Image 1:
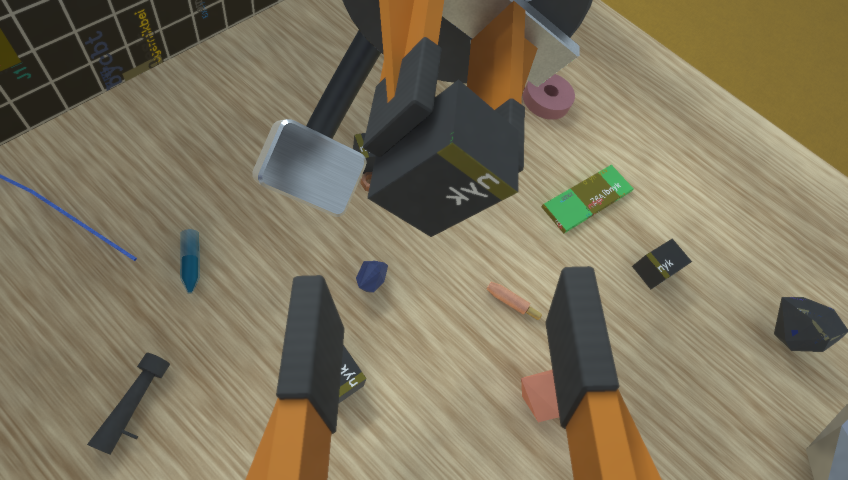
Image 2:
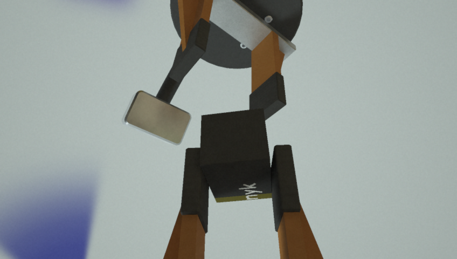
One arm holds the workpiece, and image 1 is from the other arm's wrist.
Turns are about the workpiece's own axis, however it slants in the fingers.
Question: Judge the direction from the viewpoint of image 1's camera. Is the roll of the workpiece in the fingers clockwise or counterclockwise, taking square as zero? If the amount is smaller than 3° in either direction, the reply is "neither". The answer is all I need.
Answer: Clockwise

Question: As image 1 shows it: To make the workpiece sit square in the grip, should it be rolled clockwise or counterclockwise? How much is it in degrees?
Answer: Counterclockwise, 5°

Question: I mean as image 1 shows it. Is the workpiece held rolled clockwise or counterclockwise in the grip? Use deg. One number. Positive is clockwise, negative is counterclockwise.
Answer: 5

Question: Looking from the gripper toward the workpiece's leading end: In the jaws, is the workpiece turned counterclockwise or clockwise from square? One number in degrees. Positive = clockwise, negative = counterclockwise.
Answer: -5
